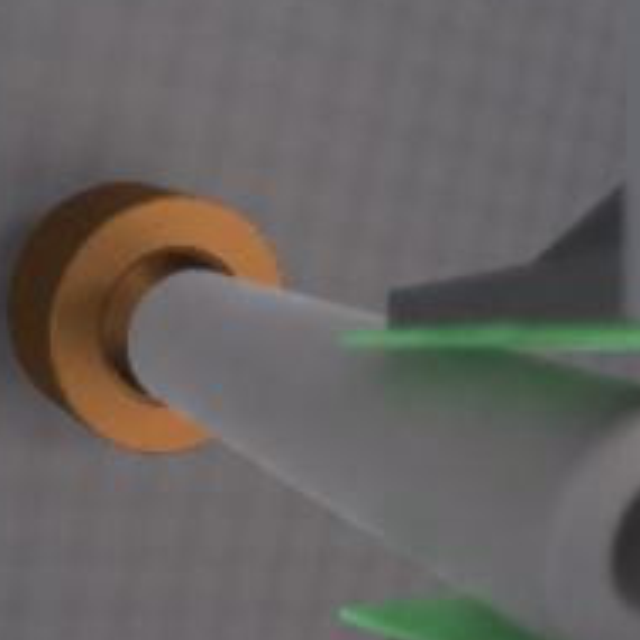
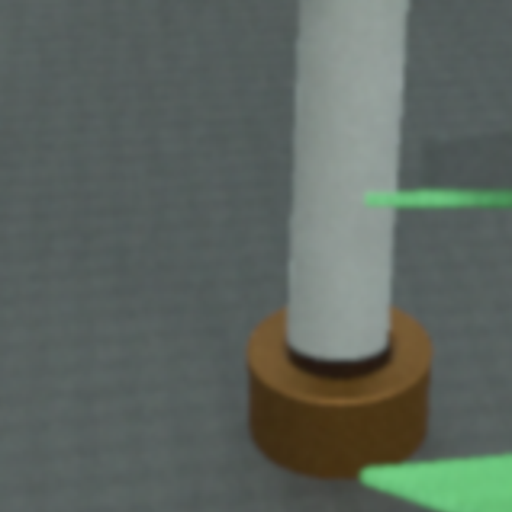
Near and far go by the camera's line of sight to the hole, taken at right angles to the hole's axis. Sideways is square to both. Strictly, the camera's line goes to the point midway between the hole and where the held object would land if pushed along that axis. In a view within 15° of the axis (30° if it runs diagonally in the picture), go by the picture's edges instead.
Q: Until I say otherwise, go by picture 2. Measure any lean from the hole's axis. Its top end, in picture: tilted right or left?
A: right
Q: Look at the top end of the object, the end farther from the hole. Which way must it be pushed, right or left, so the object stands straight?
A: Left
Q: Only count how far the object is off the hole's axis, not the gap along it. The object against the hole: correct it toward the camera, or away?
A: away
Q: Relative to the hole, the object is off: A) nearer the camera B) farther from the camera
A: A
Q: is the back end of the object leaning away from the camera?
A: yes
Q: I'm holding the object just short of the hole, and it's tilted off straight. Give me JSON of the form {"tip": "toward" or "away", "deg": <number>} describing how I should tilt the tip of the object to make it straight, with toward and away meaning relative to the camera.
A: {"tip": "away", "deg": 11}
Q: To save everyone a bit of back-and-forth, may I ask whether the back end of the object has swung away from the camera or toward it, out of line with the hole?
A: Away
